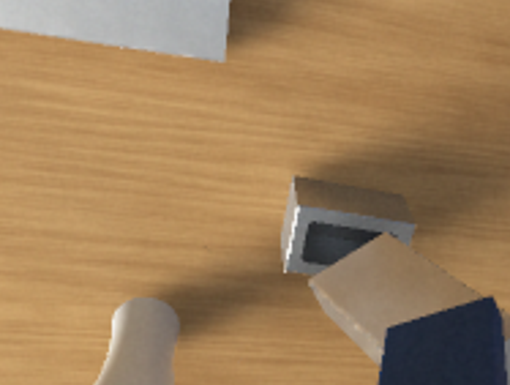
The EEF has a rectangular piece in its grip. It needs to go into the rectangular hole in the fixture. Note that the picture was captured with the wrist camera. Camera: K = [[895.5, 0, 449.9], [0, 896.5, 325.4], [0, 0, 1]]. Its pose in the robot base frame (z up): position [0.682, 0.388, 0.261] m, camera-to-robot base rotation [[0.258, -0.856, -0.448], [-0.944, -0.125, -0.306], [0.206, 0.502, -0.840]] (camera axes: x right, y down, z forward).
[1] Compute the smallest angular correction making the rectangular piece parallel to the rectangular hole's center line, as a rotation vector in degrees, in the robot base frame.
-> [-14, -10, 0]
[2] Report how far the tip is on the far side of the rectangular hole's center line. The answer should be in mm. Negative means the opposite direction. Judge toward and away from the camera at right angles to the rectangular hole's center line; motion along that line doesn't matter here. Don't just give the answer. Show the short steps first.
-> Tip at [357, 273], rectangular hole at [350, 248]
Gap along the axis ≈ 14.1 mm
Pushed straight in, it lands at [350, 248]
Its miss has a component of 0.1 px towards the camera
Scale that way ≈ 3.56 px/mm
Offset = 0.1 / 3.56 = 0.0 mm
Answer: 0.0
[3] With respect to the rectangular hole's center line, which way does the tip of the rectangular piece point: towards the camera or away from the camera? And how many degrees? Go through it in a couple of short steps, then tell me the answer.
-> Tip at [357, 273]
20 mm back along its center line: [391, 301]
If it were straight, that would be at [368, 314]
The difference has a component of 4.5 px towards the camera
At about 3.89 px/mm, that's 4.5 / 3.89 = 1.2 mm
Its rear end leans asin(1.2 / 20) = 3° that way, so its tip points away from the camera
Answer: Away, 3°
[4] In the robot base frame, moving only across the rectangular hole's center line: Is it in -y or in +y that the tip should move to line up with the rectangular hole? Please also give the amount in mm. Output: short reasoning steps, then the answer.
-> Move right ≈ -0.1 mm, along [0.43, -0.90, 0.00]
Move away from the camera ≈ 0.0 mm, along [-0.90, -0.43, 0.00]
y: -0.1 × -0.9 + 0.0 × -0.43 = 0.1 mm
Answer: +y, 0.1 mm
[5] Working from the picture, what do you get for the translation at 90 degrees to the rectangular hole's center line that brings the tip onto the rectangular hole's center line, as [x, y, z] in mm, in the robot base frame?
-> [-0.1, 0.1, 0.0]
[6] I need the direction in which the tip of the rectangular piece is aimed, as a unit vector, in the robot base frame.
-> [-0.18, 0.24, -0.96]
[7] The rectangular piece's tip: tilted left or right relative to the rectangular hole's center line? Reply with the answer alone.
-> Left
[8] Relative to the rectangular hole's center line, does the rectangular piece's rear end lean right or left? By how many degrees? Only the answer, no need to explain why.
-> Right, 17°
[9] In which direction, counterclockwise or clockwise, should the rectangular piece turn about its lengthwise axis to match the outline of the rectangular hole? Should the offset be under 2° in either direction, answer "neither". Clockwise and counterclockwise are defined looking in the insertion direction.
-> Clockwise
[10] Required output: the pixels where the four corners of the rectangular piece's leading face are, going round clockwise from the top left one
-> [307, 280], [388, 230], [405, 266], [326, 316]
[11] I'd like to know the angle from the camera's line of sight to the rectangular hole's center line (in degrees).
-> 26°
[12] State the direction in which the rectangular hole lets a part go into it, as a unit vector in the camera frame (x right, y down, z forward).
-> [-0.21, -0.50, 0.84]
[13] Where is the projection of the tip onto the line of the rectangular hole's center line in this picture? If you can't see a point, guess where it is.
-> [357, 273]
